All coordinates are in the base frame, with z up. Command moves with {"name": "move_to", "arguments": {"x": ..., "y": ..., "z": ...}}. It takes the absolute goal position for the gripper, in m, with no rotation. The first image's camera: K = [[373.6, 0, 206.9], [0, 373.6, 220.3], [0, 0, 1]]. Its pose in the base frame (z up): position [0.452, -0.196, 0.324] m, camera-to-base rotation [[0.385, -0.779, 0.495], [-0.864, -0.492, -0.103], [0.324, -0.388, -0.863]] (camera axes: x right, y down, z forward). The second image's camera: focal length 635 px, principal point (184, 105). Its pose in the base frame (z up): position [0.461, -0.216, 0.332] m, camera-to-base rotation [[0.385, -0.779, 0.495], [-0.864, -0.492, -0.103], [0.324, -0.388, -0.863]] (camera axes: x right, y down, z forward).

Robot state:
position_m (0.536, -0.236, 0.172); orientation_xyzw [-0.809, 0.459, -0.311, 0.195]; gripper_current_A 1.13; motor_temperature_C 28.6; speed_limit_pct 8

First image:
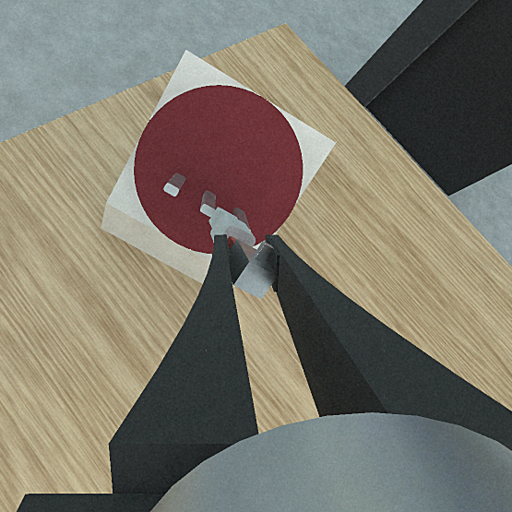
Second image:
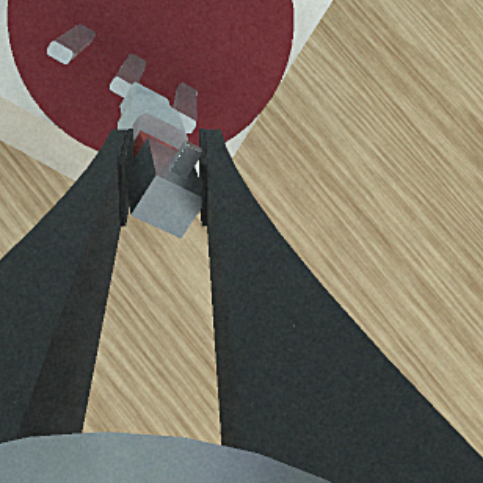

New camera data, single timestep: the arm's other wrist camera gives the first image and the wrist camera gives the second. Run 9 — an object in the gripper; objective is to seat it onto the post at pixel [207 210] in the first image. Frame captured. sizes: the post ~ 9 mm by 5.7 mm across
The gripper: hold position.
{"name": "move_to", "arguments": {"x": 0.536, "y": -0.236, "z": 0.172}}

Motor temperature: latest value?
28.6 C
